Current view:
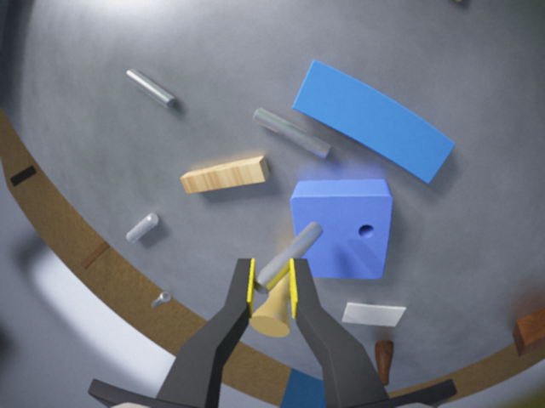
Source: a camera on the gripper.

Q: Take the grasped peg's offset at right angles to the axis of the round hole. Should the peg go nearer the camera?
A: No
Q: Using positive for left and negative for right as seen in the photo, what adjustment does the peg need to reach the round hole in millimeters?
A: -30.0 mm
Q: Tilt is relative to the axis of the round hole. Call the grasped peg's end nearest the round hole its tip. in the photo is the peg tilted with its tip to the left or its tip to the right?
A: right
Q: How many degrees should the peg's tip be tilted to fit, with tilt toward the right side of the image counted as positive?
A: -21°
